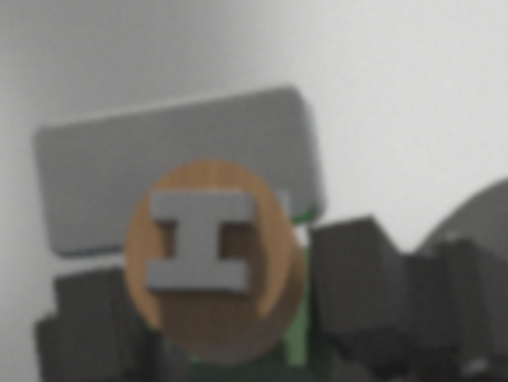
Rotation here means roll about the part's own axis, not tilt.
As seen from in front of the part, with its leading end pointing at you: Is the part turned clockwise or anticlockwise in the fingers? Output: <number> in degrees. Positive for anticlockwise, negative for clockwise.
-12.1
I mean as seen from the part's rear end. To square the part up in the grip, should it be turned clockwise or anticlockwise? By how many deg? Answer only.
12.1° clockwise
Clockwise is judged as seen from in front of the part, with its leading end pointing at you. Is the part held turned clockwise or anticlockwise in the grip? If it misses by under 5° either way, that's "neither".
clockwise
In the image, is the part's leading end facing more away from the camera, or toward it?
toward
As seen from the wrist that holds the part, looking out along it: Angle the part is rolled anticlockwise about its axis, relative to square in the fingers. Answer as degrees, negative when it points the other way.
12.1
